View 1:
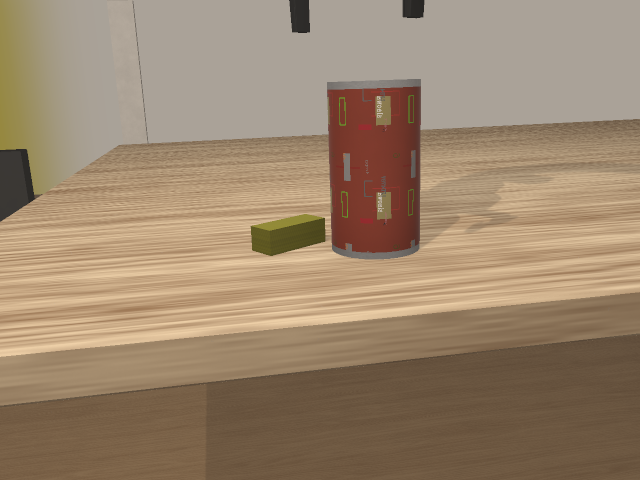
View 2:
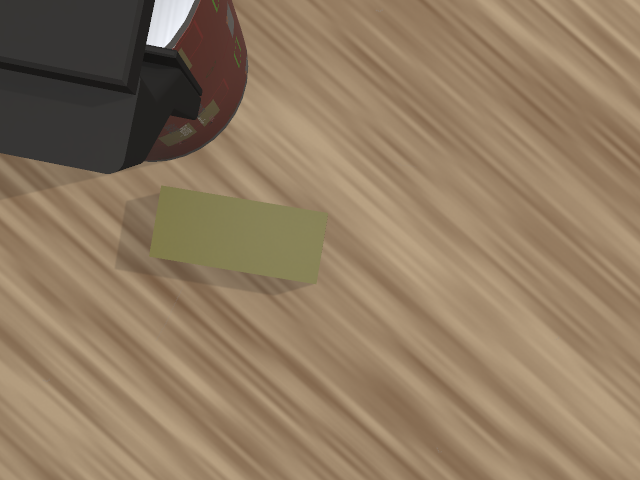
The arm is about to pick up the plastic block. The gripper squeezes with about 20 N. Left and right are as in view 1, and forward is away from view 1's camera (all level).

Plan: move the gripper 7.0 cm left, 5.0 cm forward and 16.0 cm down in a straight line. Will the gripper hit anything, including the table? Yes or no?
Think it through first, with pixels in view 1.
Path of the gripper's tip: (351, 25) to (263, 252)
Height above the table: 15.6 cm to -0.4 cm
After 11.8 cm, the body of the gripper hits the can at (335, 82).
Answer: Yes
